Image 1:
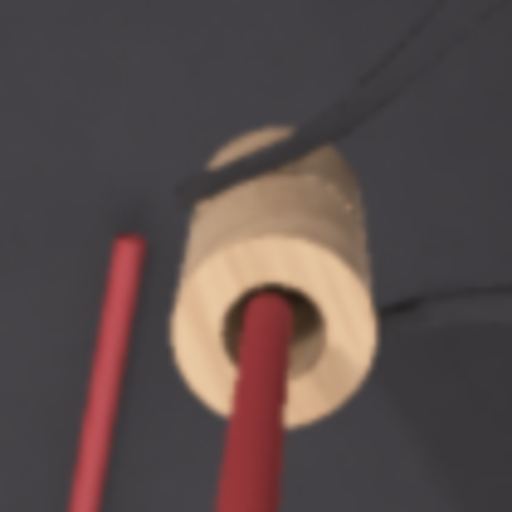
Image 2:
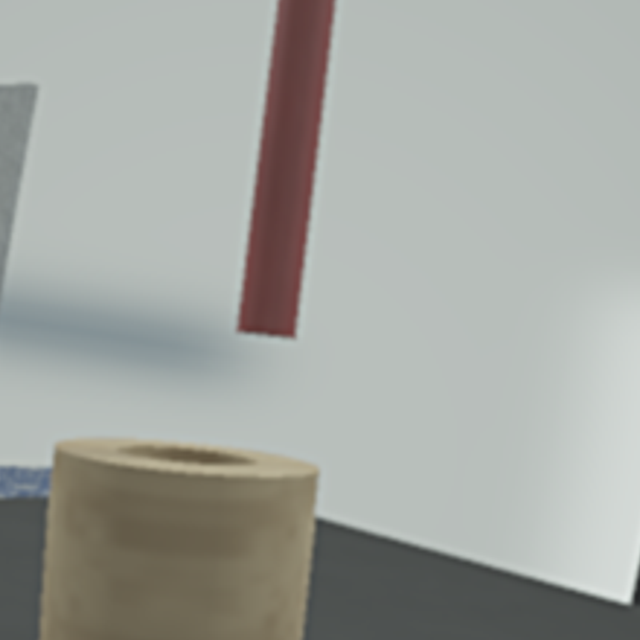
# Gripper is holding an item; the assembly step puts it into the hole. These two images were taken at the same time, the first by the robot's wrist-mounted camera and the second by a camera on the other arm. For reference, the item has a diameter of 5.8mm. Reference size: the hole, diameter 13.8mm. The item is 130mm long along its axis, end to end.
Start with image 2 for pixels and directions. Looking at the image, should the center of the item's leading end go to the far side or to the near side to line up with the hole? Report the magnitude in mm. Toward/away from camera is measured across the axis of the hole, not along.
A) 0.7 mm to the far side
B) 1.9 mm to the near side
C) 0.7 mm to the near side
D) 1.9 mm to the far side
D
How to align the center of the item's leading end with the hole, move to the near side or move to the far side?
Far side
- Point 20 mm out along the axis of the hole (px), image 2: (207, 251)
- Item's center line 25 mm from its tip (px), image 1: (260, 390)
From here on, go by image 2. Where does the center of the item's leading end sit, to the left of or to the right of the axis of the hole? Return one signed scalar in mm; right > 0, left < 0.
6.5
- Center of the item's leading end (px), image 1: (268, 316)
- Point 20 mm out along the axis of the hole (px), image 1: (271, 391)
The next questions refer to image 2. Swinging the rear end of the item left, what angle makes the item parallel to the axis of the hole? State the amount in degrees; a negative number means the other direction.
1
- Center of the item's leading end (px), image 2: (265, 335)
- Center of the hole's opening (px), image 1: (273, 333)
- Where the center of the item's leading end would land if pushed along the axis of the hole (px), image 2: (253, 463)
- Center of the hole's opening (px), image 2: (187, 455)
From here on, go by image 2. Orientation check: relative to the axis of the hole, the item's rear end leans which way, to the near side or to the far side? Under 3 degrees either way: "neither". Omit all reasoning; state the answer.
neither
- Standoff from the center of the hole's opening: 12.3 mm
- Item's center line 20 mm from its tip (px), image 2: (290, 131)
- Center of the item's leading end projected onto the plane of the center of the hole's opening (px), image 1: (270, 284)
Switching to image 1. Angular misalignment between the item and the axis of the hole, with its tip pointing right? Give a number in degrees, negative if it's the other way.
1
